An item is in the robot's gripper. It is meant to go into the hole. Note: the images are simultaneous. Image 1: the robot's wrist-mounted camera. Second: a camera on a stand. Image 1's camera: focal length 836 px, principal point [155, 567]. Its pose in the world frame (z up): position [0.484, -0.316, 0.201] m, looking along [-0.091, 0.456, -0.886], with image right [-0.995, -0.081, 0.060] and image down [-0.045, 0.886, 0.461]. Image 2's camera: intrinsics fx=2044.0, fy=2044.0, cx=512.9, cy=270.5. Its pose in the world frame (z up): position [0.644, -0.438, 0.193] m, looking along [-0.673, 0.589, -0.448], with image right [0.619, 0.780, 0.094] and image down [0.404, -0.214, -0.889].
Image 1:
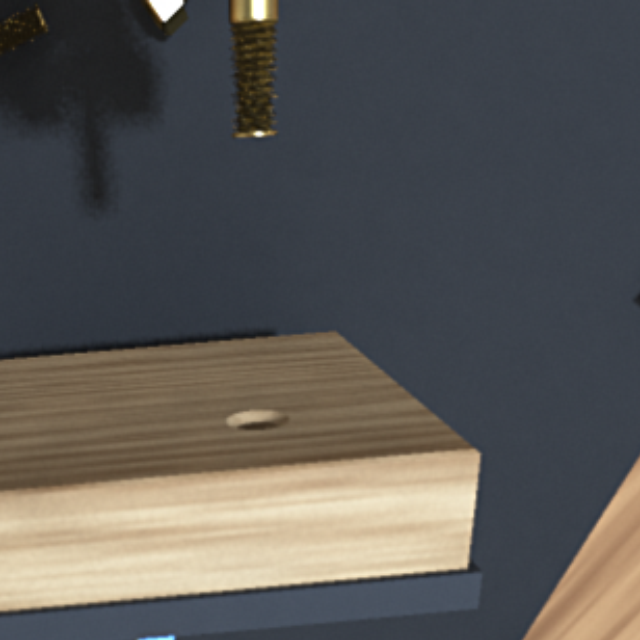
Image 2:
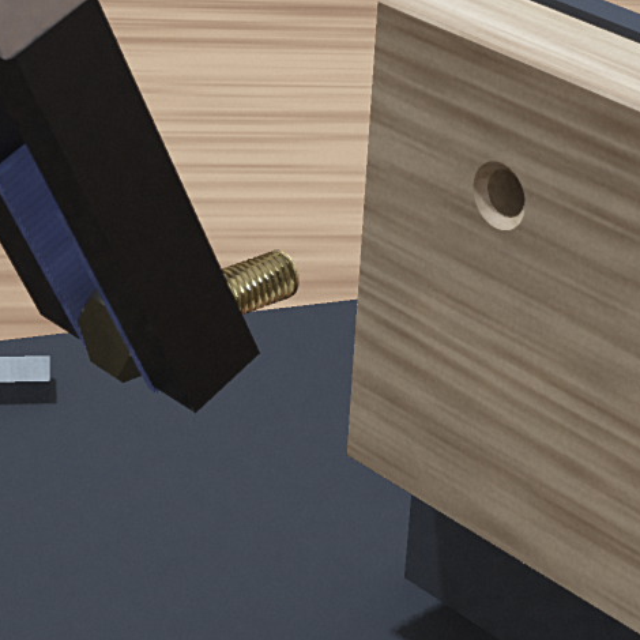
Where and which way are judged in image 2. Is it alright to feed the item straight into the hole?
Yes. It's lined up and straight, so slide it straight in.
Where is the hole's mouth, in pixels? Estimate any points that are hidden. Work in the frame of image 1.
[257, 419]
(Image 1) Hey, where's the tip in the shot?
[254, 136]
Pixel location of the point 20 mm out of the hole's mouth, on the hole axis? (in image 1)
[255, 277]
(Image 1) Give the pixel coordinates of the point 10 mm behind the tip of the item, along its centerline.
[253, 43]
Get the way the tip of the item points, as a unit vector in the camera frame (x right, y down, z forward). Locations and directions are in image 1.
[0.06, 0.88, 0.46]
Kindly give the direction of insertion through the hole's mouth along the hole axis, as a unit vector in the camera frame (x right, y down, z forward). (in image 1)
[0.07, 0.88, 0.46]
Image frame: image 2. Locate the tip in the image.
[283, 273]
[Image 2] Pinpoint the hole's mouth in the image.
[499, 195]
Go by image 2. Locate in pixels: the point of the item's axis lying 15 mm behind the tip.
[183, 309]
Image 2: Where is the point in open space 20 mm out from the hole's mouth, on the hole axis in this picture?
[388, 236]
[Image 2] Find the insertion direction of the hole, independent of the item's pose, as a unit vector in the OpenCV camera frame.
[0.68, -0.27, 0.68]
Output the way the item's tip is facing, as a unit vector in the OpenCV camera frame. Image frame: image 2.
[0.68, -0.27, 0.68]
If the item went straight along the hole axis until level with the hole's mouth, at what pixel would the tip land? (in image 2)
[498, 195]
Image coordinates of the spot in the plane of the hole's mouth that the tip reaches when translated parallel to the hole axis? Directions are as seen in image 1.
[258, 419]
